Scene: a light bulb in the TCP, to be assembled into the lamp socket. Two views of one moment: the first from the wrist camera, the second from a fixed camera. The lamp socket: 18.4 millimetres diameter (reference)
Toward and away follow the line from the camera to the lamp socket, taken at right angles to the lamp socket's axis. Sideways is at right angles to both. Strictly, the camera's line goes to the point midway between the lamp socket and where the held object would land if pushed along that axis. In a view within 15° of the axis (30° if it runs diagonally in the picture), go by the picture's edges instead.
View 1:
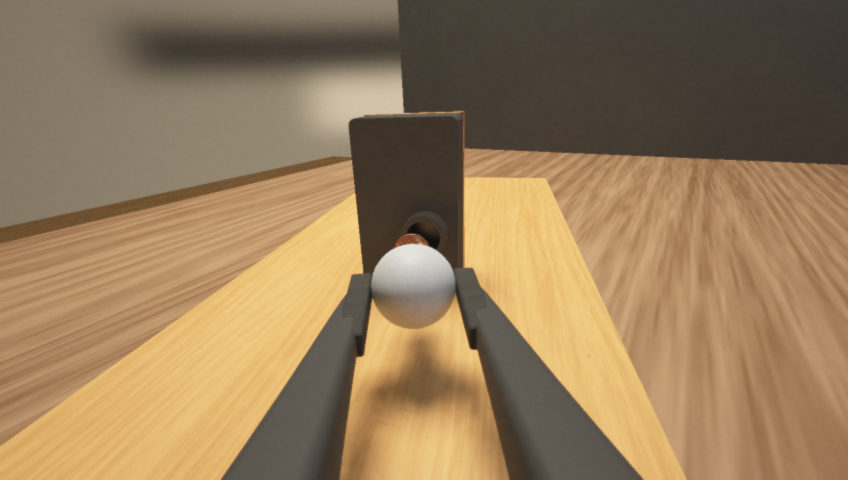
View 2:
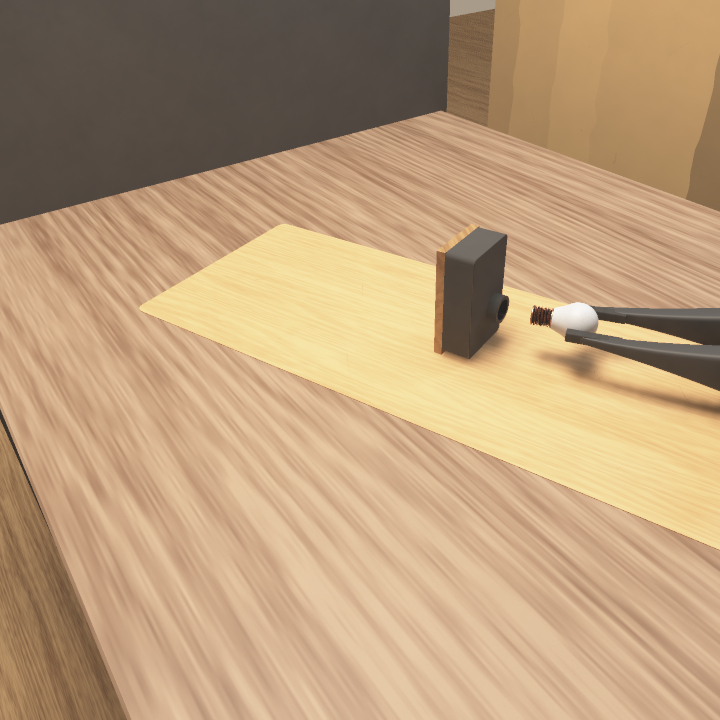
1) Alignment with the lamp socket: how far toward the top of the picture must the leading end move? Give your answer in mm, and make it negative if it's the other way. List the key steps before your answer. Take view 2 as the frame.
Leading end at [531, 314], lamp socket at [502, 309]
Gap along the axis ≈ 26.0 mm
Pushed straight in, it lands at [503, 306]
Its miss has a component of 3.7 px toward the top of the picture
Scale that way ≈ 1.2 px/mm
Offset = 3.7 / 1.2 = 3.1 mm
So: -3.1

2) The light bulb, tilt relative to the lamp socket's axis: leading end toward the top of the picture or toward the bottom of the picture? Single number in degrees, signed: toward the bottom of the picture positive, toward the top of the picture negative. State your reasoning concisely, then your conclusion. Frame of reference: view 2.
Leading end at [531, 314]
50 mm back along its center line: [594, 325]
If it were straight, that would be at [590, 332]
The difference has a component of 8.3 px toward the top of the picture
At about 1.27 px/mm, that's 8.3 / 1.27 = 6.5 mm
Its rear end leans asin(6.5 / 50) = 7° that way, so its leading end points toward the bottom of the picture
So: 7

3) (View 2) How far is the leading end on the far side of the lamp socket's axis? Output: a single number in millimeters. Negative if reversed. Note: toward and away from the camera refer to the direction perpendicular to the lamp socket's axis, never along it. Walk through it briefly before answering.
View 2: leading end at [531, 314], lamp socket at [502, 309]
View 1: leading end at [411, 249], lamp socket at [422, 238]
Let g be the gap along the axis, d the offset away from view 2's camera, and s the offset downward in view 2
s ≈ -3.1 mm
In view 2 it looks 23.7 mm out along the axis: 0.94 g + 0.34 d = 23.7
In view 1 it looks -1.9 mm across the axis (right is positive): 1.0 d - 0.08 s = -1.9
Solving: g = 26.0 mm, d = -2.1 mm
So: -2.1

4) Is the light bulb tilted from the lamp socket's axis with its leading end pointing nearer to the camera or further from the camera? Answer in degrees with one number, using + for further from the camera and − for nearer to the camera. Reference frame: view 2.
-12
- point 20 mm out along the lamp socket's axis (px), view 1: [414, 252]
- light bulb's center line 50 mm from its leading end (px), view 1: [414, 303]
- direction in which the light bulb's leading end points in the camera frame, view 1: [-0.05, -0.35, 0.93]
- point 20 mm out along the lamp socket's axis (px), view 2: [524, 316]
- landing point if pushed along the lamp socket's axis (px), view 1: [422, 231]

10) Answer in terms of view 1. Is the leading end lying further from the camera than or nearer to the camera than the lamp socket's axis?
nearer

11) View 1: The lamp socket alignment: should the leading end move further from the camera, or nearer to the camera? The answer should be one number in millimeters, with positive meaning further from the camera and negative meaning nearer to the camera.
3.3
